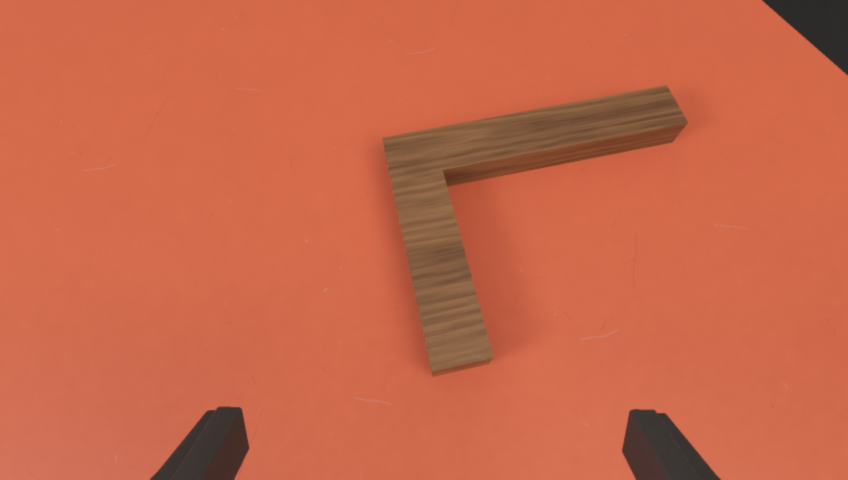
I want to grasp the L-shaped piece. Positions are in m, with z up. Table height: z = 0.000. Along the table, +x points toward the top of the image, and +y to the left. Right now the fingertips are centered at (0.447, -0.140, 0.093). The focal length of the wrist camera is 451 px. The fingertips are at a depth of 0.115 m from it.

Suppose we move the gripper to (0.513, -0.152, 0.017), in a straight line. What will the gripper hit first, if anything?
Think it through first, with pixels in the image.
Path of the gripper's tip: (433, 429) to (457, 282)
Height above the table: 0.093 m to 0.017 m
Nothing is in the way.
Answer: Nothing
